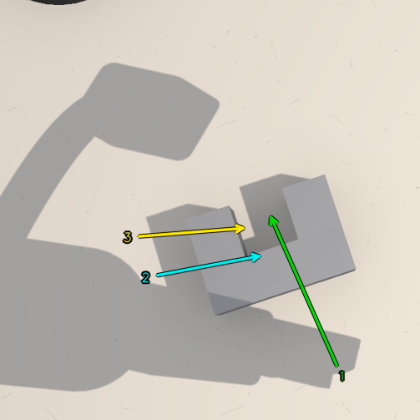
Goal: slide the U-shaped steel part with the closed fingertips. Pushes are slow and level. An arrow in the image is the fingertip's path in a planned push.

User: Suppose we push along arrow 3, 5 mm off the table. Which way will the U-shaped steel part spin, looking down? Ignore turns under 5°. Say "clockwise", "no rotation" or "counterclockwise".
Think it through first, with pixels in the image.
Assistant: The push goes from (139, 236) to (243, 228).
In the image, it goes mostly right.
The center of mass is at (273, 251).
The push's line passes above the center of mass.
Pushing right, above the center of mass, turns it clockwise.
Answer: clockwise
